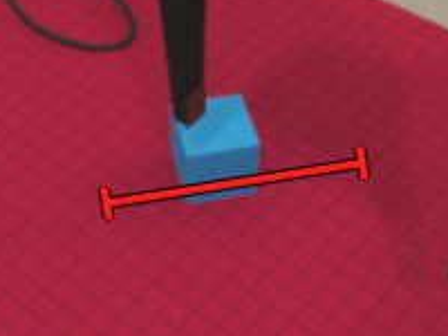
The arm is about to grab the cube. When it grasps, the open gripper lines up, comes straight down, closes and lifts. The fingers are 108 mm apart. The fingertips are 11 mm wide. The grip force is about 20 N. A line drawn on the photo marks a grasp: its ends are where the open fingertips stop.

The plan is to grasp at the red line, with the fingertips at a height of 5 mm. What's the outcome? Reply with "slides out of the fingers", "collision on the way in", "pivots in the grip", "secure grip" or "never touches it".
secure grip
